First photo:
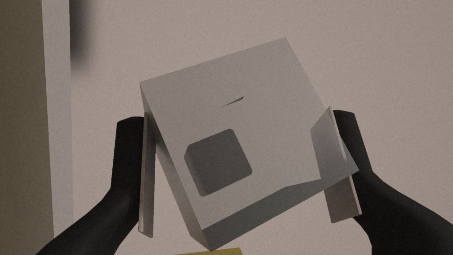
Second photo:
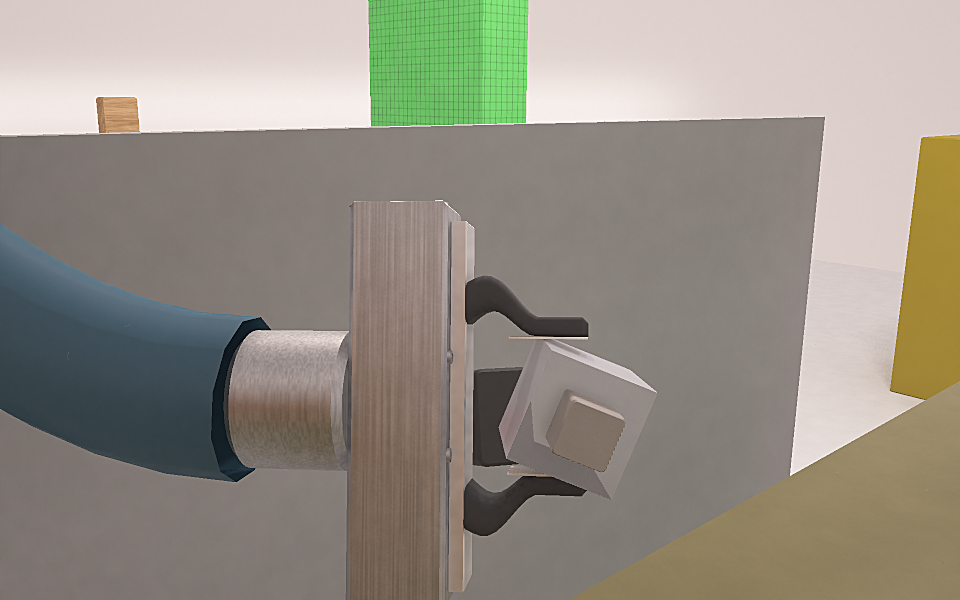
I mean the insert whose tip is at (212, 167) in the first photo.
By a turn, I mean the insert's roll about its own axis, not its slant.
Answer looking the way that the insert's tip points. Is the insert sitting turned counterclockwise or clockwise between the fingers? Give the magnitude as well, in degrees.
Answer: 21.6° counterclockwise
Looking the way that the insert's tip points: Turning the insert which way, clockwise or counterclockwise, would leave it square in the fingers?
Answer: clockwise
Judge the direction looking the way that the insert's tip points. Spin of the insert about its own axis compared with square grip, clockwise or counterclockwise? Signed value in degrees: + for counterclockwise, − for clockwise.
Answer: 21.6
